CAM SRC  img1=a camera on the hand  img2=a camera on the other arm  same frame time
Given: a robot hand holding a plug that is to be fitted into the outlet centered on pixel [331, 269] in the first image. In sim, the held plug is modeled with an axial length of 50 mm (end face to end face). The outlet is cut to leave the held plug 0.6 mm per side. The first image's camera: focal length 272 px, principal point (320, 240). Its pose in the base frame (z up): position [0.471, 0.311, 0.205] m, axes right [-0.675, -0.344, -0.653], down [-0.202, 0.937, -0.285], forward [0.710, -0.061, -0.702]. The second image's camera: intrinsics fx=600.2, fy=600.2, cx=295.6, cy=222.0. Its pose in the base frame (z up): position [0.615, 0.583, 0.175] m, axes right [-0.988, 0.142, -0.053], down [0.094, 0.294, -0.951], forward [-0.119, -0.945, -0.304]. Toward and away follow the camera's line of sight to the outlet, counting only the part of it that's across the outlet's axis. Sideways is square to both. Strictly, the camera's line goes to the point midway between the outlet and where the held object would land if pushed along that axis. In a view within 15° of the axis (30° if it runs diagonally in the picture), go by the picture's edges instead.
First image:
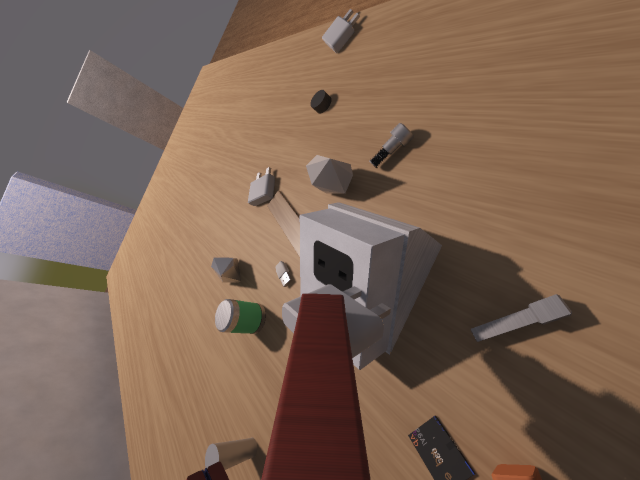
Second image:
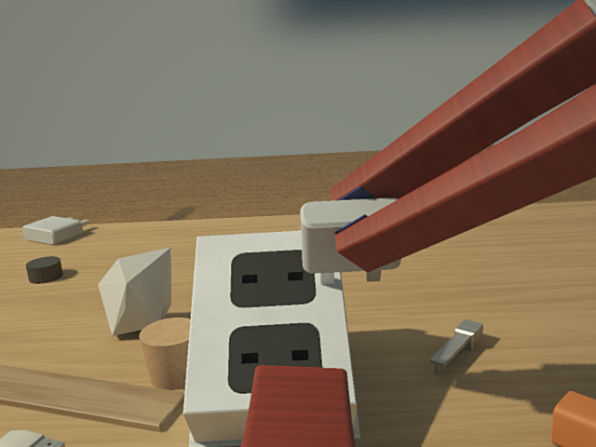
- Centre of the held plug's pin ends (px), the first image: (371, 299)
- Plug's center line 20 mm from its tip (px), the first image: (347, 311)
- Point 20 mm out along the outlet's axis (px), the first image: (308, 278)
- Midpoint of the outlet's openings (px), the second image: (272, 277)
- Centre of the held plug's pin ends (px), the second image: (350, 279)
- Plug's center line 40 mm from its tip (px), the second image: (353, 225)
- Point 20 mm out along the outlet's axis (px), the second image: (270, 252)
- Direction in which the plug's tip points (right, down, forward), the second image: [0.03, 0.65, 0.76]
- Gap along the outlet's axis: 0 mm
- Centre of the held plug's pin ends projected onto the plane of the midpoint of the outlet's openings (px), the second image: (349, 280)
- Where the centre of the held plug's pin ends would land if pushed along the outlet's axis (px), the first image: (371, 298)
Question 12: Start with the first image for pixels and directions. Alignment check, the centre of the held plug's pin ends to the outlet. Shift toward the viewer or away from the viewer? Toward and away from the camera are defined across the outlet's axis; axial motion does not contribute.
Away
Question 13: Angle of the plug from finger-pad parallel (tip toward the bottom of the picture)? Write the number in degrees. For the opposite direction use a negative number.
0.0
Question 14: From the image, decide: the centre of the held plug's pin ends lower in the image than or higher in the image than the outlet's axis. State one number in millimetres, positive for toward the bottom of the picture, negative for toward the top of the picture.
28
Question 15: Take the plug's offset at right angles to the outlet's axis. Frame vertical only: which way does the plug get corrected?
Toward the top
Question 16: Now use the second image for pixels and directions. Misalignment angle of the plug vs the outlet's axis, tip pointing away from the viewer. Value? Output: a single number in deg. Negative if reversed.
0.0
